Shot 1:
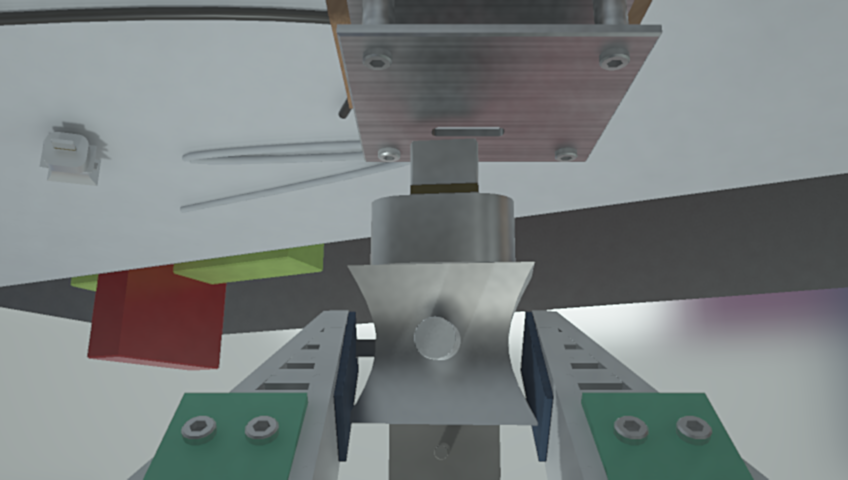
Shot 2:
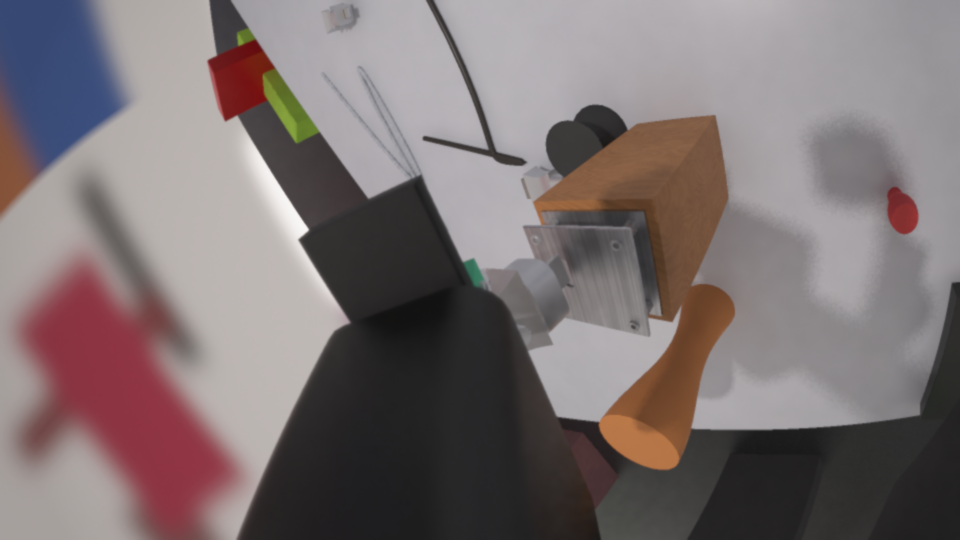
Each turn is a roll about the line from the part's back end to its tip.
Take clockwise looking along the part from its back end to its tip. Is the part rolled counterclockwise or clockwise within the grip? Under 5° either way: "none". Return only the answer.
counterclockwise
